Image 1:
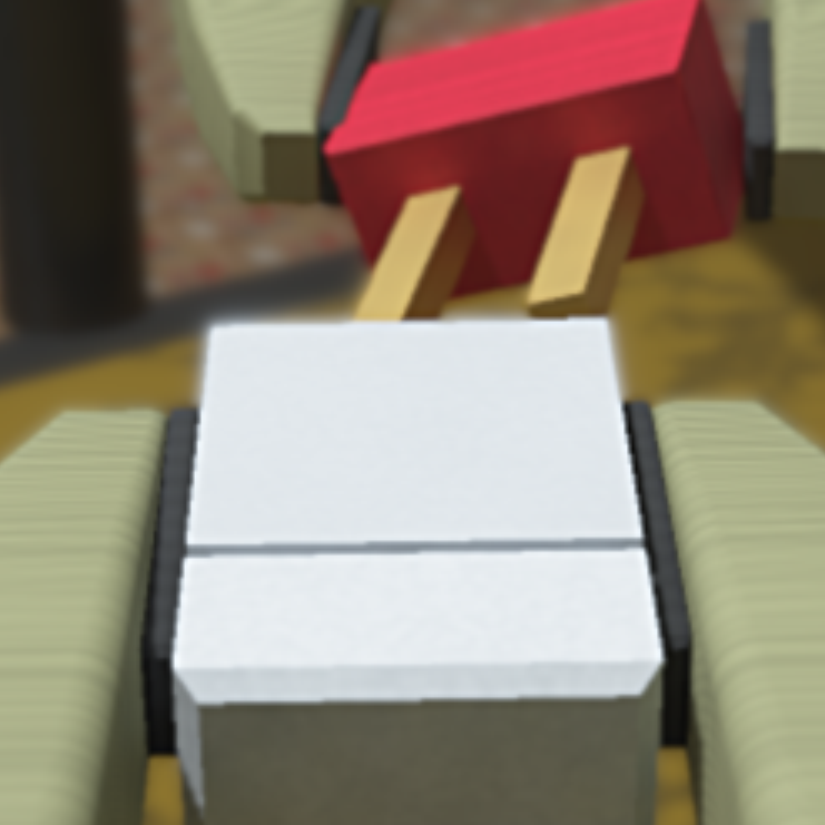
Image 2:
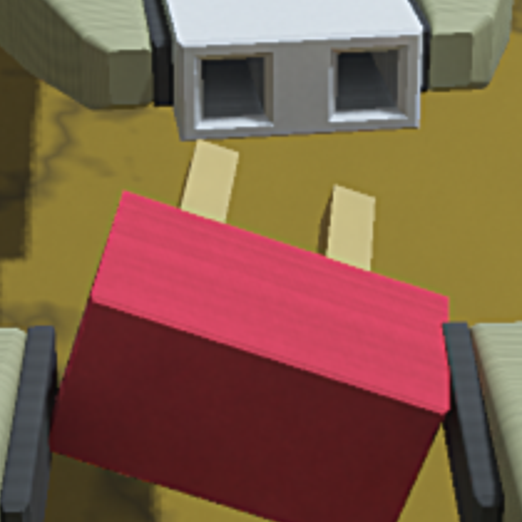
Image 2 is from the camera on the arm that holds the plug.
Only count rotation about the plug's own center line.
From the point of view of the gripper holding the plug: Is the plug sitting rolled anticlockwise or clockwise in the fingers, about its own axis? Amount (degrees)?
clockwise, 18°
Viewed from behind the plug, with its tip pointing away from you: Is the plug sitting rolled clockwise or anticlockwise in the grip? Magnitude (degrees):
clockwise, 18°
